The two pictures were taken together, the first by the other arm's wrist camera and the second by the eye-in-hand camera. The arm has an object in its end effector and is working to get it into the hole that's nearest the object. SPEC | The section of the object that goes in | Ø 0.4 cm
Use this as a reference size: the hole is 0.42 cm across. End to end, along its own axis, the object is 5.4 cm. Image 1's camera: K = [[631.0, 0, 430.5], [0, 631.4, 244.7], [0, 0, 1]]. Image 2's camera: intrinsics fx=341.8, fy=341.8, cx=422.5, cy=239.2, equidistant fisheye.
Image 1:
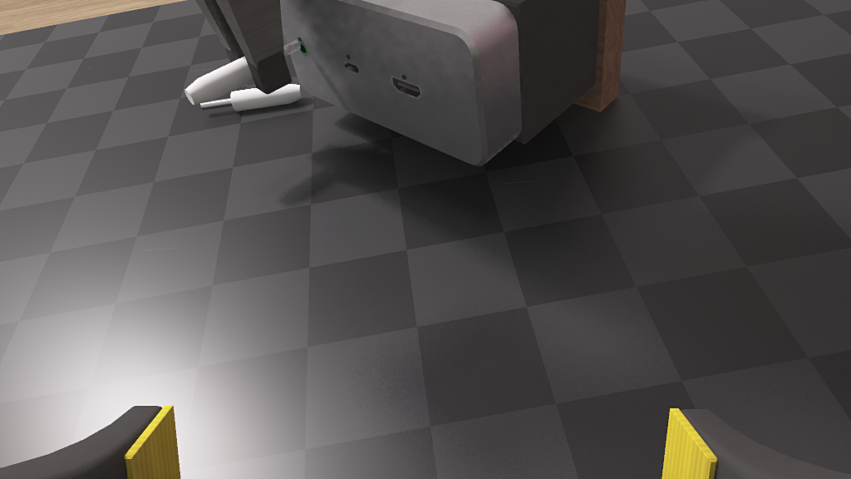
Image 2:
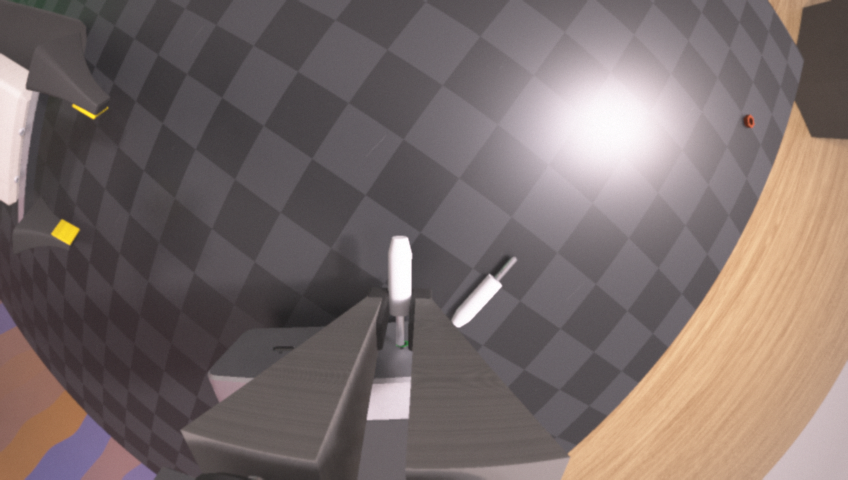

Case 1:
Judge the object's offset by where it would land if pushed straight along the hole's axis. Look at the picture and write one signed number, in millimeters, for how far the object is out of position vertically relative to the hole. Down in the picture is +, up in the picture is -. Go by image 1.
-2.6 mm

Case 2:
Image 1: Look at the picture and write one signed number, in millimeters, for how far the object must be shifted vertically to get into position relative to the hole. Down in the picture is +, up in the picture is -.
+2.6 mm

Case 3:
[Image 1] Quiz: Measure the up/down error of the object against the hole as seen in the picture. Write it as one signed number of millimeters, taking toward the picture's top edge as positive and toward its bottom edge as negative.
+2.6 mm

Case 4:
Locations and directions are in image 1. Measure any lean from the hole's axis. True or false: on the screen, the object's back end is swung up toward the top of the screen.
True

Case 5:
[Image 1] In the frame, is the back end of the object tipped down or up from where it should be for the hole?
up

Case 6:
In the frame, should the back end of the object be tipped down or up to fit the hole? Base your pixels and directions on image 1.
down

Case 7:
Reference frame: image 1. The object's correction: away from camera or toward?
Away from the camera.

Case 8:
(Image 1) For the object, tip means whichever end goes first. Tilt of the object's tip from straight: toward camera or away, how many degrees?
Toward, 6°

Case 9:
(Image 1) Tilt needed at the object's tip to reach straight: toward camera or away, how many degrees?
Away, 6°
